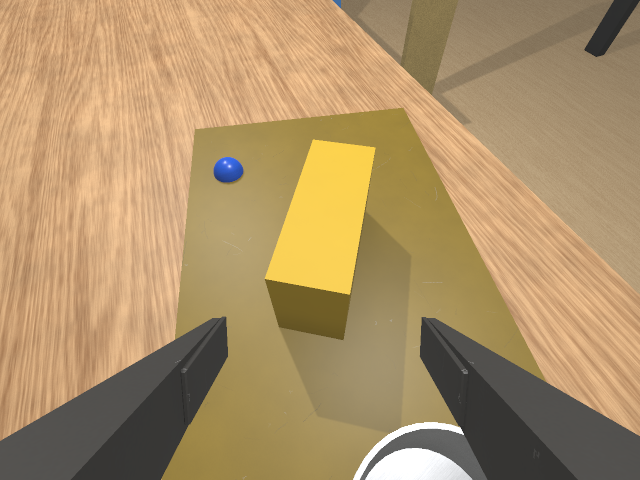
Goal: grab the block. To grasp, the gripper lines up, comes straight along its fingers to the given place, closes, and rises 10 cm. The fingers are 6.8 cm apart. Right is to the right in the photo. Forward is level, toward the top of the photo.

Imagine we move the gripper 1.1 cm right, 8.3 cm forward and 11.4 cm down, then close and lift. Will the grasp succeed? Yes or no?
No

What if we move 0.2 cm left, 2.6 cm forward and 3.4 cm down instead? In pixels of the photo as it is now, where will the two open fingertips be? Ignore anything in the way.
[249, 306] and [390, 306]

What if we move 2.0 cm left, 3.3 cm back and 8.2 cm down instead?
[216, 459] and [353, 459]

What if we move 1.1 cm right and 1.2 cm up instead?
[254, 323] and [464, 323]

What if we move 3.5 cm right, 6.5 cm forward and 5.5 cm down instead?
[324, 261] and [438, 261]
